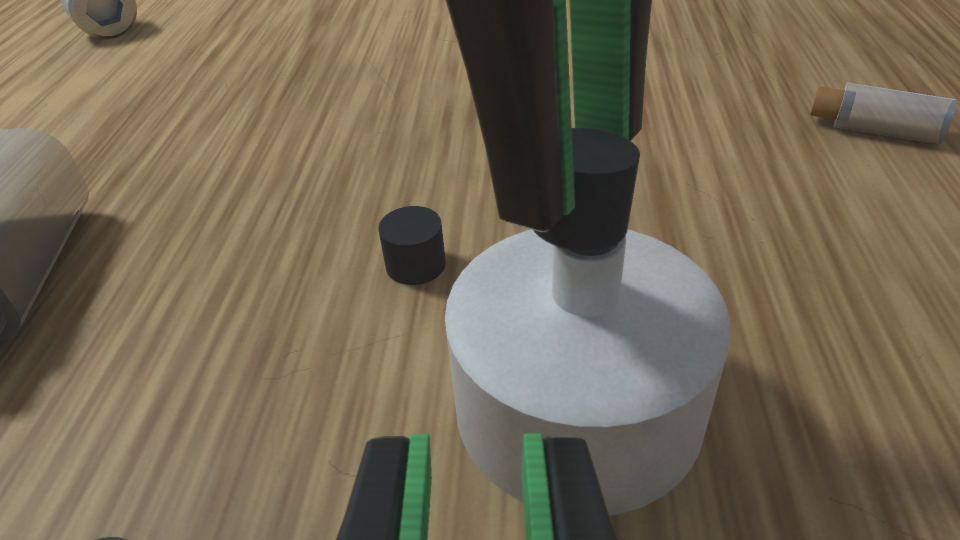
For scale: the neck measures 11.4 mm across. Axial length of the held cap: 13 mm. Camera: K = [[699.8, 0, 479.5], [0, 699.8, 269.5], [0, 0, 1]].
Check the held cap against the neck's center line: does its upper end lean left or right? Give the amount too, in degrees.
Right, 3 degrees

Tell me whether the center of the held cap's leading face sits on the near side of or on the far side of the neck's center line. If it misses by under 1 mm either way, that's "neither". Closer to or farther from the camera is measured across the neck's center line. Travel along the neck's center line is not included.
Near side

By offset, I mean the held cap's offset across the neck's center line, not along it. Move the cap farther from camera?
Yes

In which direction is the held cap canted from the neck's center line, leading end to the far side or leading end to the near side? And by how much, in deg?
Near side, 7 degrees

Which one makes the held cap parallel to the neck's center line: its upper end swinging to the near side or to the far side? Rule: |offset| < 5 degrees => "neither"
Near side
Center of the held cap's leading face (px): [578, 225]
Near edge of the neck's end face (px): [588, 260]
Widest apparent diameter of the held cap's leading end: 97 px
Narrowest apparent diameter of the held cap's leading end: 50 px
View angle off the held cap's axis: 59 degrees
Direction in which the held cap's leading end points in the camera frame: [-0.02, 0.81, 0.58]
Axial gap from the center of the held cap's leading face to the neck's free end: 3.5 mm
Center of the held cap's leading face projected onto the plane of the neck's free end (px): [577, 242]
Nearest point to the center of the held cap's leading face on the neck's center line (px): [590, 218]
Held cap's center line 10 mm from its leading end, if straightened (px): [581, 169]
